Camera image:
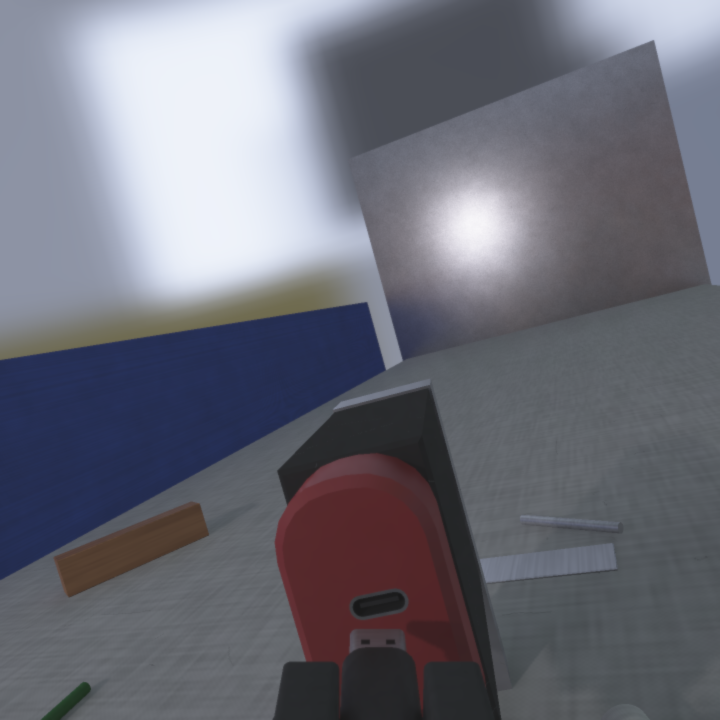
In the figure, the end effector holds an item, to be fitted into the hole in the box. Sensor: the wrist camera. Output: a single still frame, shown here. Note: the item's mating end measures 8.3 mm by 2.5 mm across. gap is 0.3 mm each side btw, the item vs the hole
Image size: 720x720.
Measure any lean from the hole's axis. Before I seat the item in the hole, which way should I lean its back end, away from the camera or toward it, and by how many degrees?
Toward the camera, by 5 degrees.
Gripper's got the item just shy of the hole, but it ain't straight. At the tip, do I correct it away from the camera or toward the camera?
Away
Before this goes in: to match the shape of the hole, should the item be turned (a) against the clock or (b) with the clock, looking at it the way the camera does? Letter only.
a
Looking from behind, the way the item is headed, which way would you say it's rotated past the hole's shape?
Clockwise.
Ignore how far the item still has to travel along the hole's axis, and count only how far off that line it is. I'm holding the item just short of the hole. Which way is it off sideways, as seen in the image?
Right.
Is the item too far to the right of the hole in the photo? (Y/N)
Y
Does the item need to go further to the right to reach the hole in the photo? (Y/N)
N
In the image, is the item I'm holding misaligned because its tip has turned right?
No
